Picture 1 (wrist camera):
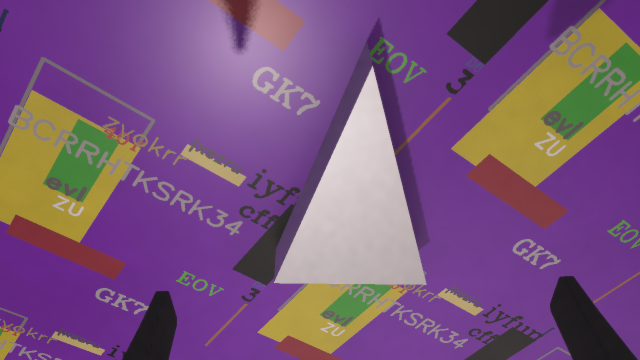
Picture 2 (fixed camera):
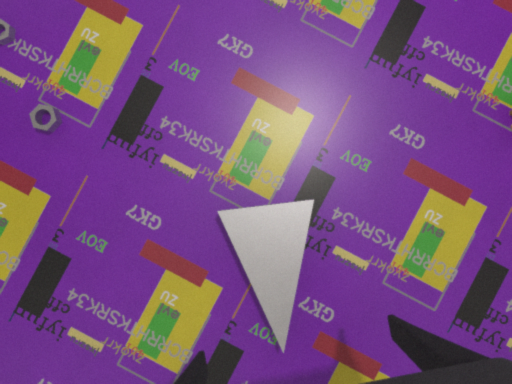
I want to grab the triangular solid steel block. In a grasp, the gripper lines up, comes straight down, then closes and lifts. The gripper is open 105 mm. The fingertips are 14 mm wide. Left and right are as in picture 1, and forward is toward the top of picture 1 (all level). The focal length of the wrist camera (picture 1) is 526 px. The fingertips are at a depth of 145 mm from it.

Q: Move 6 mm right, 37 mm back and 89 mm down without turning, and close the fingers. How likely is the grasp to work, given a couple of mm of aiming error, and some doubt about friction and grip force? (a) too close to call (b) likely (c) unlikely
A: b

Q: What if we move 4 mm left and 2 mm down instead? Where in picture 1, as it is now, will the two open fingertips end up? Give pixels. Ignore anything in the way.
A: (162, 299) and (538, 285)
